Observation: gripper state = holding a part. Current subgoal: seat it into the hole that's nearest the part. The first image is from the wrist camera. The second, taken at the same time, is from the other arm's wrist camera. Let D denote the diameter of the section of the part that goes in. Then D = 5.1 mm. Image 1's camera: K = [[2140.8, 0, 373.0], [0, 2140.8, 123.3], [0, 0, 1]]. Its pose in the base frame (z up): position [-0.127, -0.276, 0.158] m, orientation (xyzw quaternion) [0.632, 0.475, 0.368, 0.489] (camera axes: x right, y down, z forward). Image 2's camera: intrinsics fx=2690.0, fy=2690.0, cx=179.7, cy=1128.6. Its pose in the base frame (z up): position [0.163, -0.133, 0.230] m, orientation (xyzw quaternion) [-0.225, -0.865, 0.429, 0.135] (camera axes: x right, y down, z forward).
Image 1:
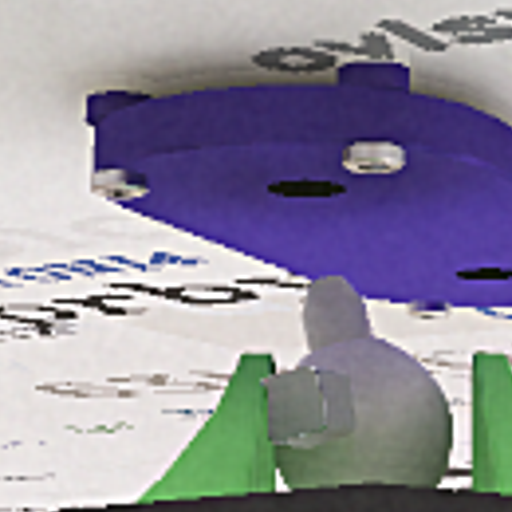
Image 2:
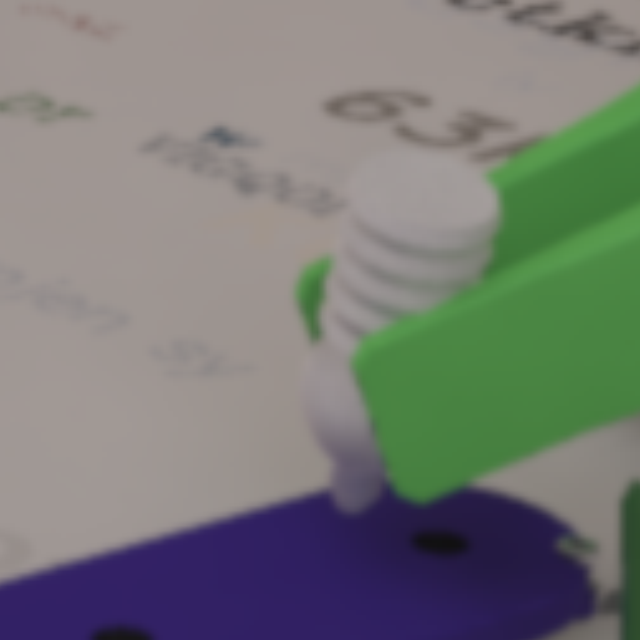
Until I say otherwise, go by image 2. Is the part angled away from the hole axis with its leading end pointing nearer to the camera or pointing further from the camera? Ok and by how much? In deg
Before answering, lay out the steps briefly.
If it were straight, the part would be seen about 67° from end-on
It's seen about 55° from end-on
Its tail end leans 67 - 55 = 12° nearer to the camera, so its leading end points further from the camera
Answer: further, 12°
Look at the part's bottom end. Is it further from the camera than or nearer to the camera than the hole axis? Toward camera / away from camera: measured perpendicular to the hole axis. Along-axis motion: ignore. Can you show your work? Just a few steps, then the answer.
Image 2: leading end at (350, 504), hole at (440, 542)
Image 1: leading end at (326, 281), hole at (306, 189)
Let g be the gap along the axis, d the offset away from image 2's camera, and s the offset to the right in image 2
s ≈ -8.7 mm
In image 2 it looks 2.7 mm out along the axis: 0.91 g + 0.41 d + 0.01 s = 2.7
In image 1 it looks 1.6 mm across the axis (right is positive): -0.95 d + 0.31 s = 1.6
Solving: g = 5.1 mm, d = -4.5 mm
Answer: nearer
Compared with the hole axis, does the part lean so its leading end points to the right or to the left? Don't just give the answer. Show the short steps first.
Leading end at (350, 504)
30 mm back along its center line: (421, 210)
If it were straight, that would be at (377, 175)
The difference has a component of 47.8 px to the right
At about 11.8 px/mm, that's 47.8 / 11.8 = 4.1 mm
Its tail end leans asin(4.1 / 30) = 8° that way, so its leading end points to the left
Answer: left
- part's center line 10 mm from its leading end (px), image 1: (355, 406)
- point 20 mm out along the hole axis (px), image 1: (304, 464)
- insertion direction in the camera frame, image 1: [0.00, -0.97, 0.25]
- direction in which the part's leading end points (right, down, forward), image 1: [-0.23, -0.93, 0.30]
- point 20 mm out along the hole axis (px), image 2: (462, 336)
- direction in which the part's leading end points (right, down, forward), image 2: [-0.15, 0.65, 0.74]
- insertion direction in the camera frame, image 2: [-0.04, 0.80, 0.60]
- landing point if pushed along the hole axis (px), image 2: (346, 555)
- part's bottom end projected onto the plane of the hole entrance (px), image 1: (326, 216)
